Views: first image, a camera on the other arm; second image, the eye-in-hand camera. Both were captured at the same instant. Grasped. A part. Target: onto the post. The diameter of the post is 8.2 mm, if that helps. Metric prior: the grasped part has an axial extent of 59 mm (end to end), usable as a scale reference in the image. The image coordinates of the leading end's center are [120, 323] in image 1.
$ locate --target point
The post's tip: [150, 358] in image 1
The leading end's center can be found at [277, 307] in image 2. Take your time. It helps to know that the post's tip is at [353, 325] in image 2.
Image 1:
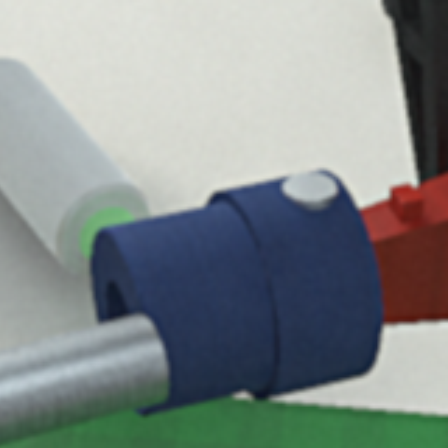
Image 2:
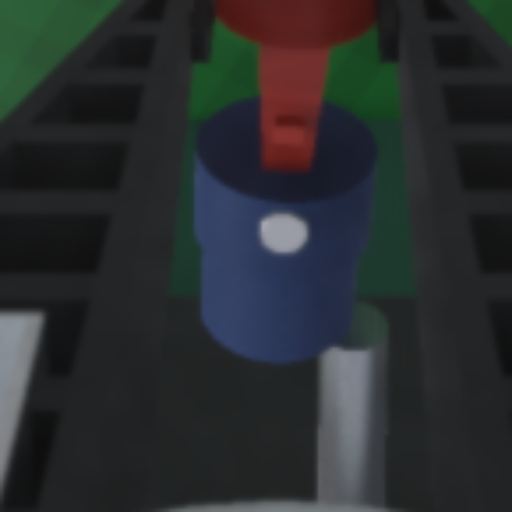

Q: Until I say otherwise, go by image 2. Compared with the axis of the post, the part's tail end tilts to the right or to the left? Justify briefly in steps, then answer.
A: Leading end at [277, 307]
30 mm back along its center line: [290, 92]
If it were straight, that would be at [275, 92]
The difference has a component of 14.7 px to the right
At about 8.86 px/mm, that's 14.7 / 8.86 = 1.7 mm
Its tail end leans asin(1.7 / 30) = 3° that way, so its leading end points to the left
Answer: Right

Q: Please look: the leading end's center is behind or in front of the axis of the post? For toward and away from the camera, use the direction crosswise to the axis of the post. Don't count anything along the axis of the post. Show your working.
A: Image 2: leading end at [277, 307], post at [353, 325]
Image 1: leading end at [120, 323], post at [150, 358]
Let g be the gap along the axis, d the offset away from image 2's camera, and s the offset to the right in image 2
s ≈ -9.1 mm
In image 2 it looks 1.8 mm out along the axis: 0.74 g + 0.67 d + 0.02 s = 1.8
In image 1 it looks -2.0 mm out along the axis: 0.95 g - 0.19 d + 0.24 s = -2.0
Solving: g = 0.6 mm, d = 2.2 mm
Answer: Behind
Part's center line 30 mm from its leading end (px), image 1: [402, 260]
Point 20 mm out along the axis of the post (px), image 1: [343, 306]
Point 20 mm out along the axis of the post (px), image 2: [355, 184]
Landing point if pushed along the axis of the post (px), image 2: [277, 311]
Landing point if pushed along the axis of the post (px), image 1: [113, 325]

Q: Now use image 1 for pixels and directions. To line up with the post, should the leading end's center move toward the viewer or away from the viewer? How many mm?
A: Toward, 8.6 mm
